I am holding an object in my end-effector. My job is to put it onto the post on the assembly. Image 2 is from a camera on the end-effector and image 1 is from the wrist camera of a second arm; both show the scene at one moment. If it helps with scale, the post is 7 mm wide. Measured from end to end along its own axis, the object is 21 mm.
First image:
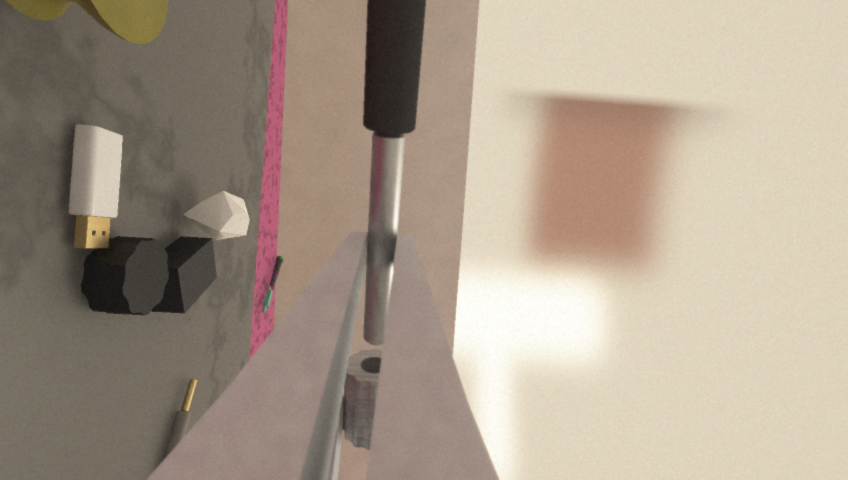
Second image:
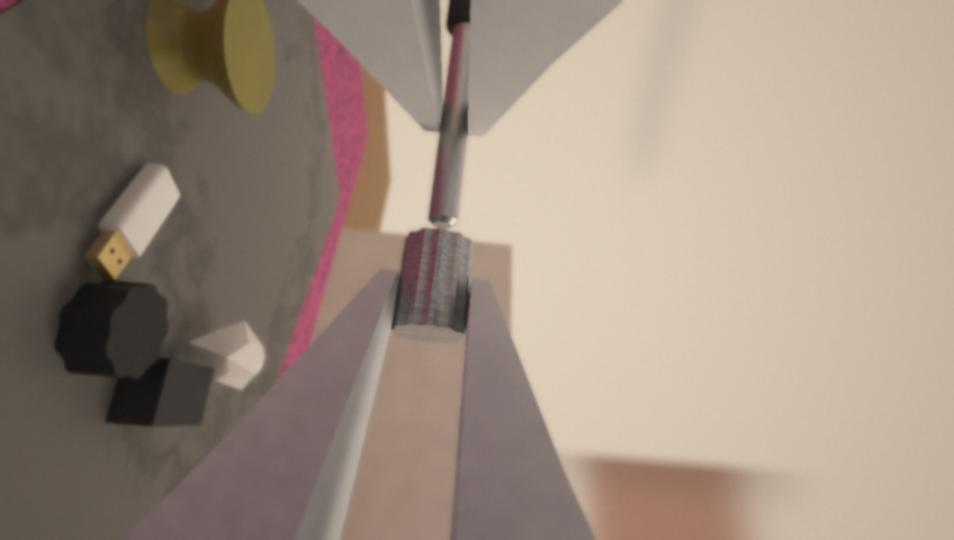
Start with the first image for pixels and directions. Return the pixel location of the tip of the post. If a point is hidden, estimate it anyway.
(376, 340)
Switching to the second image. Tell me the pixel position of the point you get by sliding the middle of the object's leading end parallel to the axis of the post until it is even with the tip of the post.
(442, 220)
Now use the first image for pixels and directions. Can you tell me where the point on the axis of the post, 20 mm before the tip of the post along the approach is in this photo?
(372, 397)
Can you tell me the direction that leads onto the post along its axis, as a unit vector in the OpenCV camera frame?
[0.09, -0.91, -0.40]
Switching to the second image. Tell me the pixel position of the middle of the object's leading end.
(439, 243)
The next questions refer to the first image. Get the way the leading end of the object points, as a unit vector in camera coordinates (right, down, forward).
[0.08, -0.95, -0.30]
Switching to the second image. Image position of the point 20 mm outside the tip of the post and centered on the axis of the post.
(431, 310)
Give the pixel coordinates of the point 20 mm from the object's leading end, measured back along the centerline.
(429, 331)
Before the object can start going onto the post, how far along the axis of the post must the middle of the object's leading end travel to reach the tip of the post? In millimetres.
5 mm
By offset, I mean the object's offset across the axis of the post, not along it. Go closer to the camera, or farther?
Farther.
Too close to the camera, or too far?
Too close.
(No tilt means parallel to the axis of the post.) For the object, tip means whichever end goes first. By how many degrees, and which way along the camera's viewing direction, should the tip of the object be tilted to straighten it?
6° toward the camera
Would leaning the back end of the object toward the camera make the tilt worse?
Yes
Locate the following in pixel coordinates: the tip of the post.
(442, 225)
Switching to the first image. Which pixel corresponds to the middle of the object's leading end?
(374, 364)
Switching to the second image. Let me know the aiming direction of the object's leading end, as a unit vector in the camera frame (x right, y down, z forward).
[0.08, -0.92, 0.38]
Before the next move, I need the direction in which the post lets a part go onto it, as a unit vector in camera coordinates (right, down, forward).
[0.10, -0.96, 0.28]
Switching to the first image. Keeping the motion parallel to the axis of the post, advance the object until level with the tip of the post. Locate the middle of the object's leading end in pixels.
(375, 348)
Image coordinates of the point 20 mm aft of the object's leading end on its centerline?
(370, 426)
